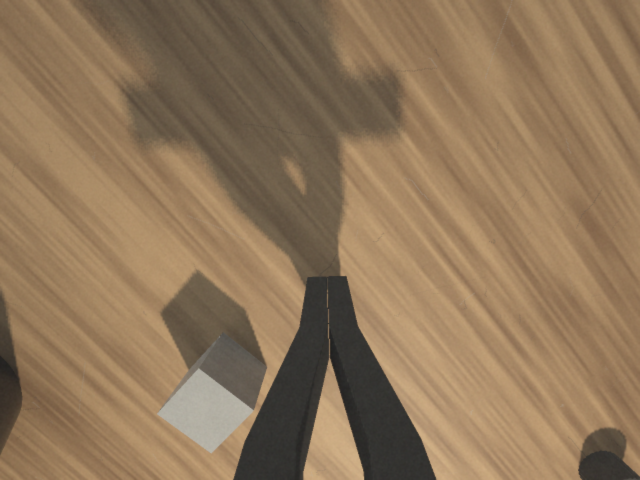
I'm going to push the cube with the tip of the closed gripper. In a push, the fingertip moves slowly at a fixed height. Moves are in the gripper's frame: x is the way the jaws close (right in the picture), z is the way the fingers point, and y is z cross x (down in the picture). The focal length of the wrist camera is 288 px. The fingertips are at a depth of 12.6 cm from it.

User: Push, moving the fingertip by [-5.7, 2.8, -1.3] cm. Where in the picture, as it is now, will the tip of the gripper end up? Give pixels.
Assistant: [204, 359]

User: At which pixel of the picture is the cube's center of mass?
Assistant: [217, 388]

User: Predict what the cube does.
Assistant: It slides, and turns counterclockwise by about 30° (seen from above).

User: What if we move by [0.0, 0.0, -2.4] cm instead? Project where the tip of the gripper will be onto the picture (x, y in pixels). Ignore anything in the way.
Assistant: [329, 339]

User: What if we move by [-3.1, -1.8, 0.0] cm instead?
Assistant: [248, 263]
